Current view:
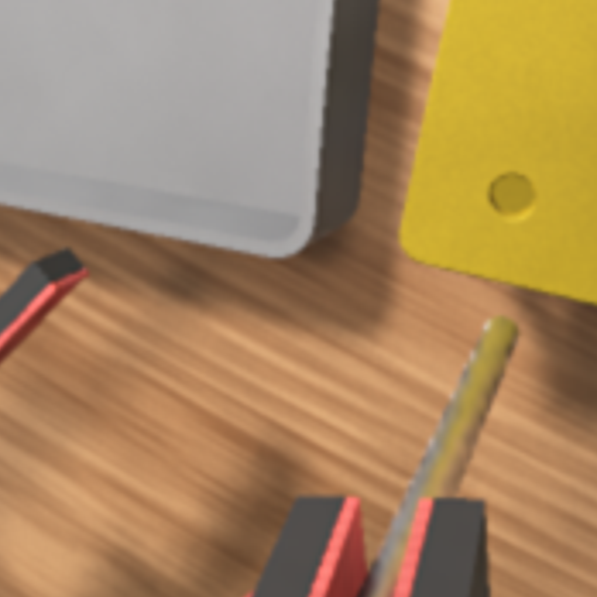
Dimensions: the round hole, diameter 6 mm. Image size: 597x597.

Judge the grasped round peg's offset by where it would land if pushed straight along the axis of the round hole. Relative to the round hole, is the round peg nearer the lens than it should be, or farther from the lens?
Farther
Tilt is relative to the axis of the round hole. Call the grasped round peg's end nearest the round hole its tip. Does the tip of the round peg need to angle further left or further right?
Further left
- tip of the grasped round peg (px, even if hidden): (502, 331)
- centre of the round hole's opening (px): (512, 197)
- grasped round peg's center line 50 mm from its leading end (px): (416, 529)
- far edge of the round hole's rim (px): (507, 218)
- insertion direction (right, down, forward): [0.00, -0.37, 0.93]
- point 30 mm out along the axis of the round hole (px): (494, 264)
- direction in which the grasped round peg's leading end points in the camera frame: [0.08, -0.36, 0.93]
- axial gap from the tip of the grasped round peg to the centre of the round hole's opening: 16.9 mm
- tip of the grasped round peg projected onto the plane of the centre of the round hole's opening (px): (511, 288)
